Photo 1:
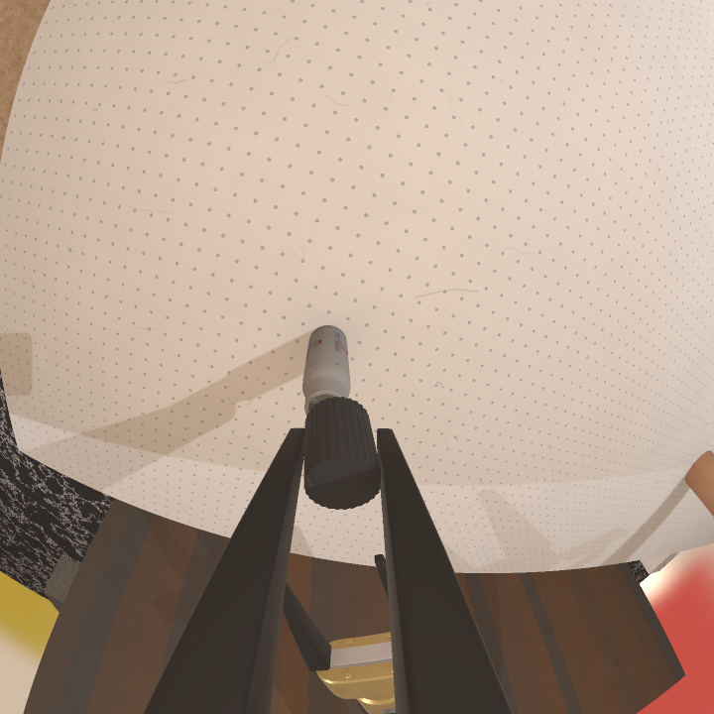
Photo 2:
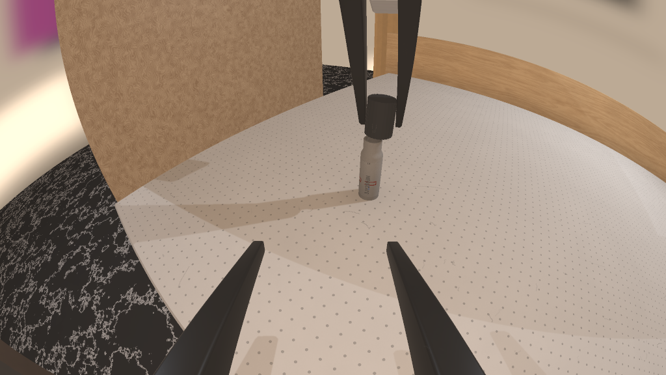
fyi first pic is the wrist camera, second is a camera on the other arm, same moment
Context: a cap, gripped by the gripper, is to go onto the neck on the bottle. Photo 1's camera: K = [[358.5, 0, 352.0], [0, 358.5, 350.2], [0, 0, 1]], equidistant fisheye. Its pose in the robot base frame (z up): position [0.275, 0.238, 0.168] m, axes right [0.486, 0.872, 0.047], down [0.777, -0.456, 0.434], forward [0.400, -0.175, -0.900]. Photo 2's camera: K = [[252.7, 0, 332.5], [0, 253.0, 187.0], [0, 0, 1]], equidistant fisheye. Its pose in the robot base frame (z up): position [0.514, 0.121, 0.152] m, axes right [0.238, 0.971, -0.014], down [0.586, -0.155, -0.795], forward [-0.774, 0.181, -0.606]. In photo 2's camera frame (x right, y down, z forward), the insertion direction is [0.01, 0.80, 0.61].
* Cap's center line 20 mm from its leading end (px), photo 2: (381, 110)
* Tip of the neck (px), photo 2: (373, 138)
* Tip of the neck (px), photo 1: (325, 409)
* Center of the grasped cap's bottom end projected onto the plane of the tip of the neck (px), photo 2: (377, 140)
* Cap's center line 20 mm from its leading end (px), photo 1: (341, 461)
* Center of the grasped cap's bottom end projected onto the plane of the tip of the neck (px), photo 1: (337, 412)

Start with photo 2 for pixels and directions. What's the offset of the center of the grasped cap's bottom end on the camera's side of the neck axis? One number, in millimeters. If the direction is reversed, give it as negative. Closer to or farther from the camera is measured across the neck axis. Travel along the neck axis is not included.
2.3
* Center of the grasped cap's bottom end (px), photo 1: (337, 423)

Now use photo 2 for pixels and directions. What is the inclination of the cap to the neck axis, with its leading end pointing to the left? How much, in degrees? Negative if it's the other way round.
3

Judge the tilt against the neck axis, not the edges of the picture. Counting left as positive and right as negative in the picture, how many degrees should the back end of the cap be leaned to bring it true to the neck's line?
3°
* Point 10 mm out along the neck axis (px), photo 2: (373, 127)
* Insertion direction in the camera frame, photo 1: [-0.05, -0.43, 0.90]
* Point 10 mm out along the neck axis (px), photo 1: (325, 425)
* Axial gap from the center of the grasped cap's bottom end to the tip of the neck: 6.4 mm
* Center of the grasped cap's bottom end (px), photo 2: (378, 133)

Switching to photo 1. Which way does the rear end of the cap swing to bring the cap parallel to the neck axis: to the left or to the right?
Left

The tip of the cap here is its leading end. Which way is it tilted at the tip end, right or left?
left

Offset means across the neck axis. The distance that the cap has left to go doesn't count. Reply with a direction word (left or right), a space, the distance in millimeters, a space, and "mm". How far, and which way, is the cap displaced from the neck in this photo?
right 4.2 mm

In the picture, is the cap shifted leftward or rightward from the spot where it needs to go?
It's shifted rightward.
